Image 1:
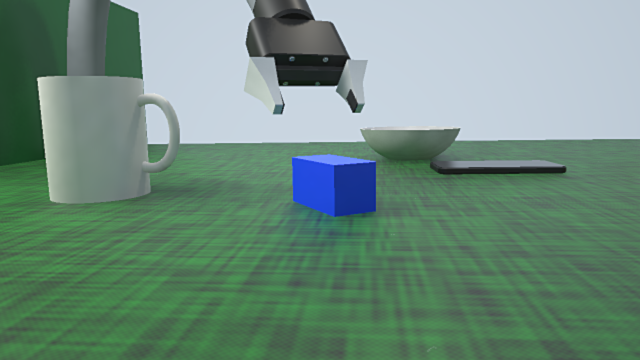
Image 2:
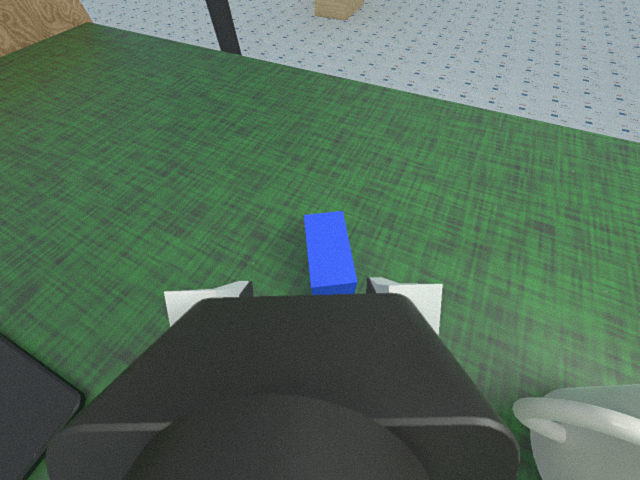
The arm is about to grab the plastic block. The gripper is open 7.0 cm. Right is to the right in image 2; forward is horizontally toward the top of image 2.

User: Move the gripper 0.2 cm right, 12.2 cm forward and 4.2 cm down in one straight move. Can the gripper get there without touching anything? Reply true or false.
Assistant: true

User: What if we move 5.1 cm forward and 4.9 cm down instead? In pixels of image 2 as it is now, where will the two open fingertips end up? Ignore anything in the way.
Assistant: [275, 255] and [353, 253]
